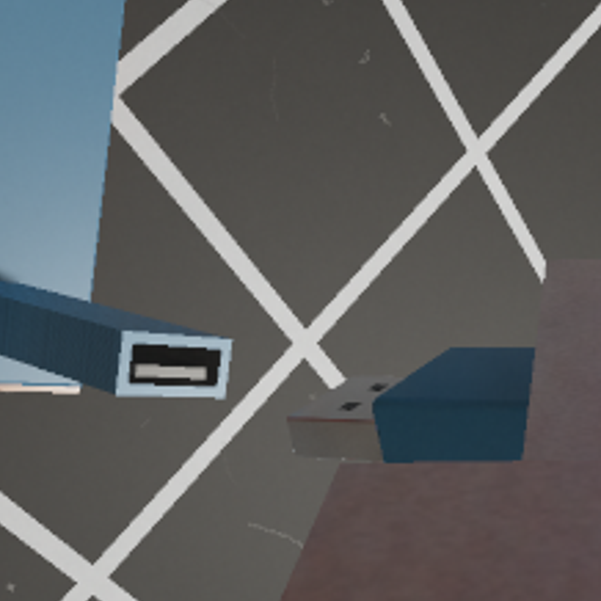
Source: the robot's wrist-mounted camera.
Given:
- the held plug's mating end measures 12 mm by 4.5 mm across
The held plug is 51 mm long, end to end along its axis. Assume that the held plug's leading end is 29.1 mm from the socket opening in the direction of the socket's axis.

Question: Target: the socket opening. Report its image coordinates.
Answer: (176, 366)

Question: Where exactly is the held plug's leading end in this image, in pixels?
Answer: (324, 415)

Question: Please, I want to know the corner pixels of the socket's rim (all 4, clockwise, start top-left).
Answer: (132, 342), (222, 349), (217, 387), (127, 384)

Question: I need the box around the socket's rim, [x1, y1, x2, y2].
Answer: [127, 342, 222, 387]

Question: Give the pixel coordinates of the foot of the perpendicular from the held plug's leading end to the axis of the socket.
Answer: (337, 414)

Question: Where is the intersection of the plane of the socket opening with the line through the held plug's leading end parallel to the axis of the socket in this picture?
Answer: (162, 366)

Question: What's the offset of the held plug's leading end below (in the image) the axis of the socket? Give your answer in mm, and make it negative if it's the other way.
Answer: 0.5

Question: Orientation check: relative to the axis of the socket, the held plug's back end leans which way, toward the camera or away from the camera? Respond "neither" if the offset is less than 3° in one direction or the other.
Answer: away

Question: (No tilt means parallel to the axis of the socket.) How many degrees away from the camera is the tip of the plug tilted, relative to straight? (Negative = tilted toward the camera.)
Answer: -8°

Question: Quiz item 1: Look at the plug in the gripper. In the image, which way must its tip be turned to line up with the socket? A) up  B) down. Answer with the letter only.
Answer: A

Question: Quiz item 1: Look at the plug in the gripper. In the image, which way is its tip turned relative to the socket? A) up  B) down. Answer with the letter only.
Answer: B

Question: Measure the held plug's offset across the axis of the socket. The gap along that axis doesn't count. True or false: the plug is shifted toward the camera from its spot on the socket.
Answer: True

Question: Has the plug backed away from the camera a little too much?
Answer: No

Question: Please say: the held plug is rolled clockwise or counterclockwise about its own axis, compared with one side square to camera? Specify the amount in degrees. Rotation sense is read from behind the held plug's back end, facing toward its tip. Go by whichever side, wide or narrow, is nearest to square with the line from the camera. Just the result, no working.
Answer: 24° counterclockwise

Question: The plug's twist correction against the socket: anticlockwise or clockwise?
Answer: The twist correction is clockwise.
